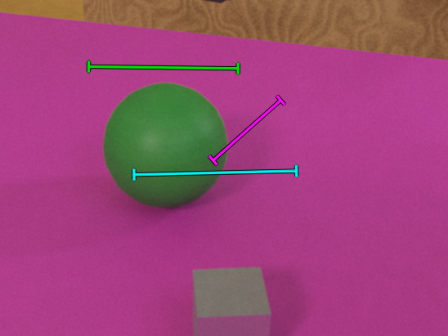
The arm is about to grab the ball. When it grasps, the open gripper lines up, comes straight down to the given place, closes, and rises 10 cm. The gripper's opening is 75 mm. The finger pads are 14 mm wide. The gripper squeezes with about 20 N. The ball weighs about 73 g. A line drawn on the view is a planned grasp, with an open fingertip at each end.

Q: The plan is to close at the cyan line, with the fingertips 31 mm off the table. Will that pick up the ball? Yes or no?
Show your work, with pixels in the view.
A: Open fingertips: (134, 174) and (296, 170)
Way in: a finger hits the ball at (132, 138).
Answer: No
